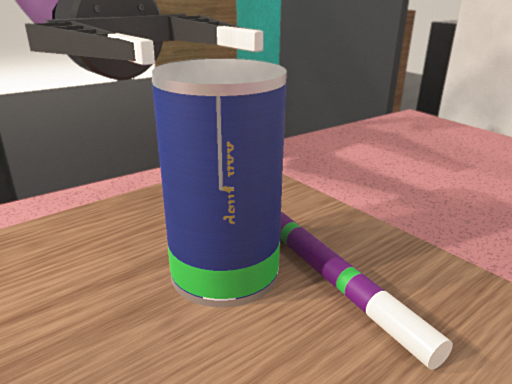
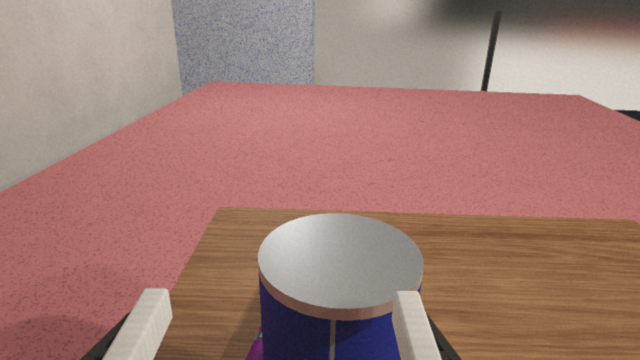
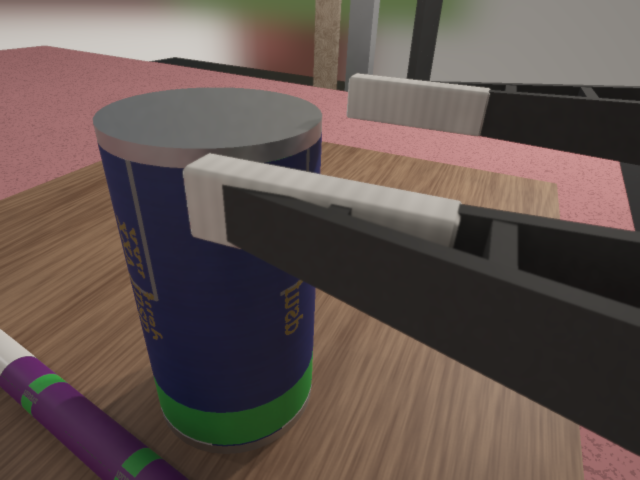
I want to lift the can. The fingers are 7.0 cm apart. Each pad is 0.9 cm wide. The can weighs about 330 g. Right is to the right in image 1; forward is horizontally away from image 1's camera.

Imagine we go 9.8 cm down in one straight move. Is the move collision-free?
No
